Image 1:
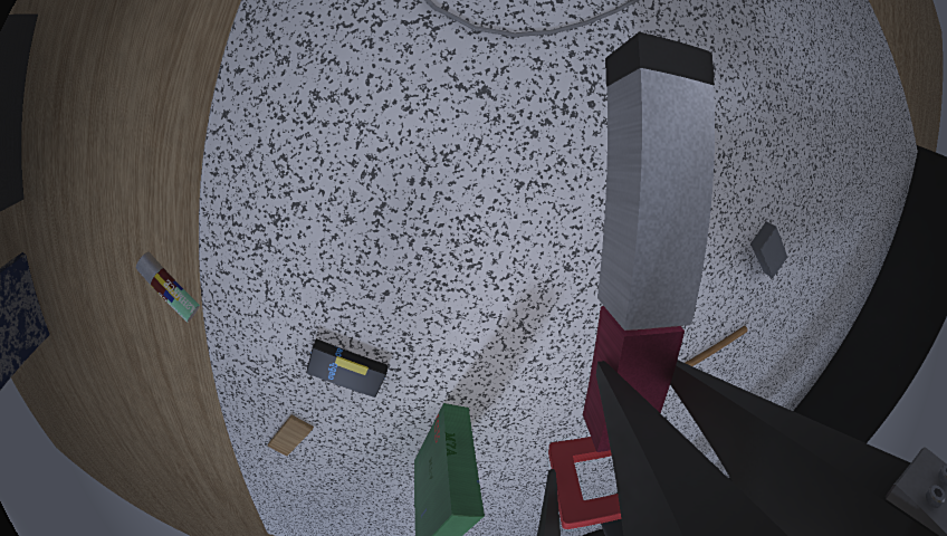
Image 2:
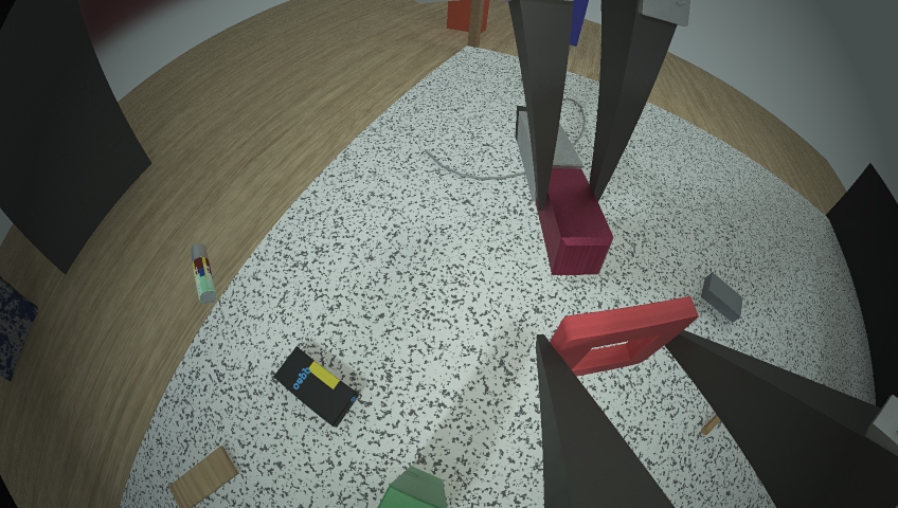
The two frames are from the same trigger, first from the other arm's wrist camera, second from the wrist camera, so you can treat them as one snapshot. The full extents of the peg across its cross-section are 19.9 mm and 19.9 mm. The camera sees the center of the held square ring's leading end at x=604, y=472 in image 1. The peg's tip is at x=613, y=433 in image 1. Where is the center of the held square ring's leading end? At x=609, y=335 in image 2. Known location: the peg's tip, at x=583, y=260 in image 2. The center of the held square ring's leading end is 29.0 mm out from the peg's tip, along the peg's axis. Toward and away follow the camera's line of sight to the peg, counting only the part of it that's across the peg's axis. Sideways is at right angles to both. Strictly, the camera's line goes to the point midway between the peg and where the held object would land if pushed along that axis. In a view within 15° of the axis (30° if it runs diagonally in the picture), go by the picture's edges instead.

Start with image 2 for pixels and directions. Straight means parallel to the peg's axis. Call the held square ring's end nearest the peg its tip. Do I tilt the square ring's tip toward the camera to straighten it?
No.
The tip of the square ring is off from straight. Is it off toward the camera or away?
toward
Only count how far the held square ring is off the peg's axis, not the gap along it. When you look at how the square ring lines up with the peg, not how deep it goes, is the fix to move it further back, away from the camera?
No
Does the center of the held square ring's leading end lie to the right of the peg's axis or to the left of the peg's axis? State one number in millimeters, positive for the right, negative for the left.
1.8
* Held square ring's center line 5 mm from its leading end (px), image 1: x=602, y=477
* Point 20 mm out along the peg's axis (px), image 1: x=602, y=467
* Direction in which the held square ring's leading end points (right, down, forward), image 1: [-0.08, -0.91, -0.40]
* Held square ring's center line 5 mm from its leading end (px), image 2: x=613, y=350
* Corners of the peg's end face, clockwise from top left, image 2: x=566, y=245, x=608, y=245, x=597, y=274, x=558, y=275
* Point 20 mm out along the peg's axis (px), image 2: x=596, y=306
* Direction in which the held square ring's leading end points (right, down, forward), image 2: [-0.06, -0.80, 0.60]
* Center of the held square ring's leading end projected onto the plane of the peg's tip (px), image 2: x=590, y=267
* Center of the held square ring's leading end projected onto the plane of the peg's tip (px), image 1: x=620, y=424
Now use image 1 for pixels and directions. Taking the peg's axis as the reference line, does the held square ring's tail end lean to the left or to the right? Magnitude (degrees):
Right, 1°
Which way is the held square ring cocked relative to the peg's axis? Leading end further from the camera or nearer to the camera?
Nearer
